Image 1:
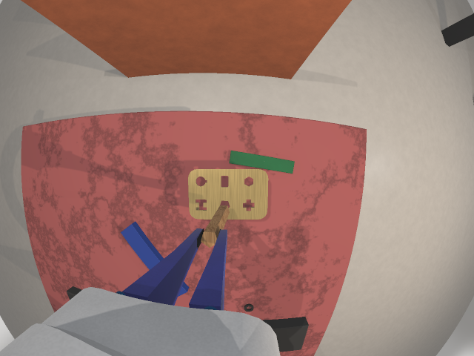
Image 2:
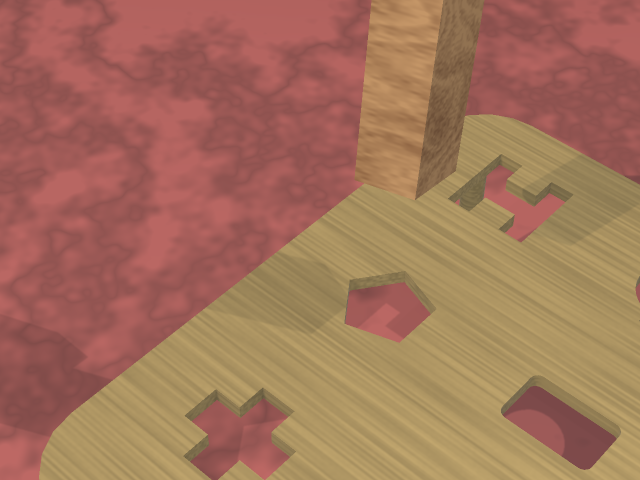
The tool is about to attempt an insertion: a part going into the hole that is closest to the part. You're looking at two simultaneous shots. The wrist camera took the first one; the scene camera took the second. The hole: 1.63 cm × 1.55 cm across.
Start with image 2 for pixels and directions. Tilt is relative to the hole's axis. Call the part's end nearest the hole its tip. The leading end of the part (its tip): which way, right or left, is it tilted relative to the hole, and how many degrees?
Left, 3°
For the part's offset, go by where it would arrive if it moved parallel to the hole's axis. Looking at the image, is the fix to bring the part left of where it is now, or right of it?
The fix is to bring it left.
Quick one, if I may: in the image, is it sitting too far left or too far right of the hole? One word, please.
right
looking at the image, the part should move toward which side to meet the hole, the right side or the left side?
the left side
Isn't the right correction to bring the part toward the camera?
No
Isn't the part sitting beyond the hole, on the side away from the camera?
No
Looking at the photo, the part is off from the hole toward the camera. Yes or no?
Yes
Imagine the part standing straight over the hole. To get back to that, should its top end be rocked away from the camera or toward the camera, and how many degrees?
Toward the camera, 4 degrees.
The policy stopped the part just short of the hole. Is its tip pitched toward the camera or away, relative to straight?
Its tip is pitched toward the camera.
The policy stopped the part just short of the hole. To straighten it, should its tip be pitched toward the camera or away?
Its tip should be pitched away from the camera.
